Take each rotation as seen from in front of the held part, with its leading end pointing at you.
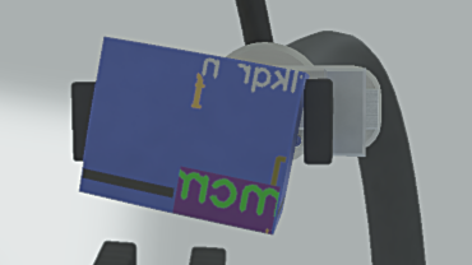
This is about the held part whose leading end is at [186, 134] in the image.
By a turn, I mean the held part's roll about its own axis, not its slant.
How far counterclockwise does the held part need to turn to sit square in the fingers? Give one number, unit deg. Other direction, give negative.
11

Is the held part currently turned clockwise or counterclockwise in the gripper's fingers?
Clockwise
